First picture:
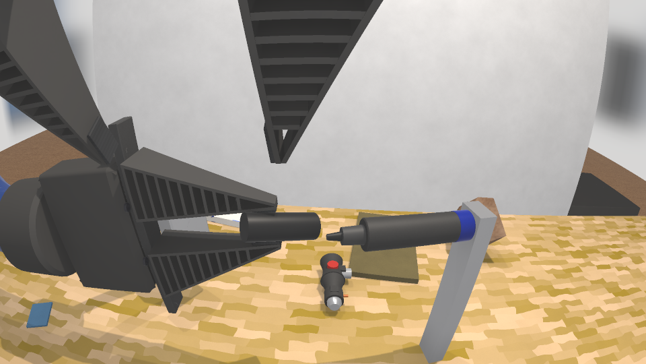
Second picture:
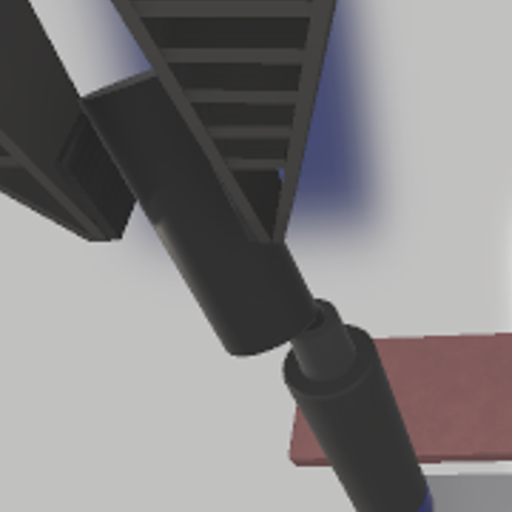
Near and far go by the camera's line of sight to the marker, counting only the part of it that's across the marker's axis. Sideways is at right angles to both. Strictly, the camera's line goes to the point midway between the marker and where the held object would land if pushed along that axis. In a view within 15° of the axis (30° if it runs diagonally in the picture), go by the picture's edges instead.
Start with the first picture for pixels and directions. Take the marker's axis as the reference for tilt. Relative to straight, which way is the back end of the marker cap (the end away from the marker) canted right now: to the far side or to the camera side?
Camera side
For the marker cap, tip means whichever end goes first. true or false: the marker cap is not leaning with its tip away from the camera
false
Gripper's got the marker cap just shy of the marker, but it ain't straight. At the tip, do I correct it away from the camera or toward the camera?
Toward
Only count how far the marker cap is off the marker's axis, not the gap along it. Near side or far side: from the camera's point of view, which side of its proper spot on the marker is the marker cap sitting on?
Far side
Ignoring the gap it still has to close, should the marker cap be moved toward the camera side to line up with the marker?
Yes
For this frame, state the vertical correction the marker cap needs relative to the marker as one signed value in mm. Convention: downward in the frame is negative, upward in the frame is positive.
-6.2 mm
